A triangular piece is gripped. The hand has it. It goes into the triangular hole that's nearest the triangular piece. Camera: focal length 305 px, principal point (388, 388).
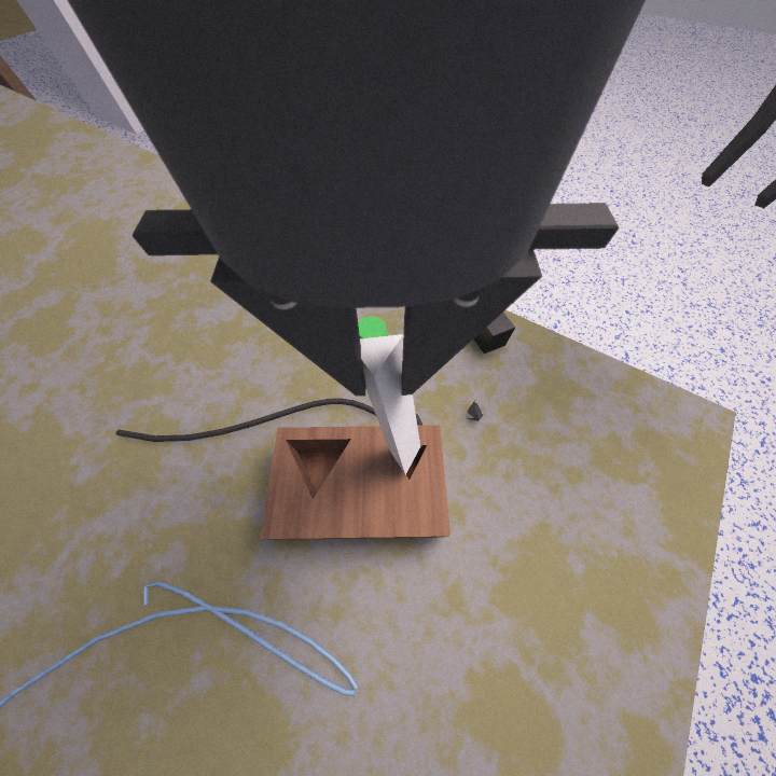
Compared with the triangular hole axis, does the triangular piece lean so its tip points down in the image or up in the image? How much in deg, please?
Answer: Down, 6.9 degrees
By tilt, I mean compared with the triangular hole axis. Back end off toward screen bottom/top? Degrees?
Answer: Toward screen top, 6.9°
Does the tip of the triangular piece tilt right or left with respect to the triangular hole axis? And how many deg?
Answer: Right, 8.1 degrees
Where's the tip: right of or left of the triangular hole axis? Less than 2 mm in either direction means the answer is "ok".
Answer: Left
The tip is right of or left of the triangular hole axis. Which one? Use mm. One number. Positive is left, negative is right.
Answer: 2.7
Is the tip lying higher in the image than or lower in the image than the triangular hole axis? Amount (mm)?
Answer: Lower, 0.6 mm
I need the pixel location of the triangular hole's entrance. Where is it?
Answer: (408, 456)
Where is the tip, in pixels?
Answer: (404, 456)
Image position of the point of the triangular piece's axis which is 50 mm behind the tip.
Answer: (395, 423)
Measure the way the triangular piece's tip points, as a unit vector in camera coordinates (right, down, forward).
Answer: [0.15, 0.56, 0.82]
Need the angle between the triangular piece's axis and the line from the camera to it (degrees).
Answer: 22.2 degrees
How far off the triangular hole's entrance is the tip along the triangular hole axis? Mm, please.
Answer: Can't tell exactly when looking along the axis: roughly 0 to 13 mm. A side view would settle it.
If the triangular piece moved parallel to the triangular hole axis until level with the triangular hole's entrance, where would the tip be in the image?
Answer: (404, 457)
